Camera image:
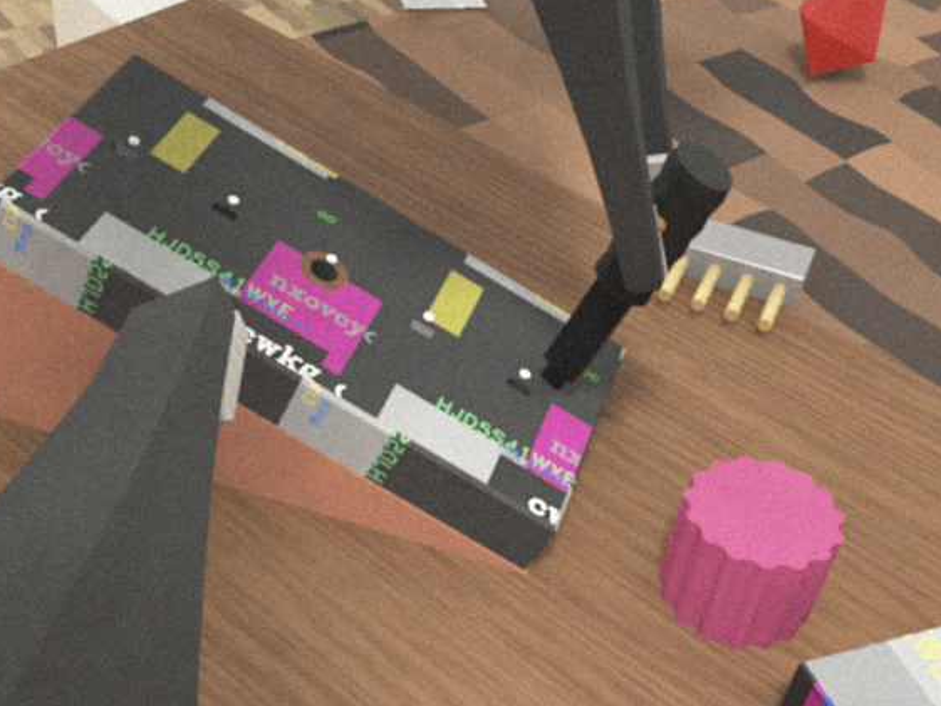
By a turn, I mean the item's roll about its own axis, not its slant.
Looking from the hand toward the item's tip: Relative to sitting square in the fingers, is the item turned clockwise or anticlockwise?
clockwise

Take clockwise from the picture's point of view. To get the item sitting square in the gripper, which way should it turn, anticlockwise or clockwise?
anticlockwise
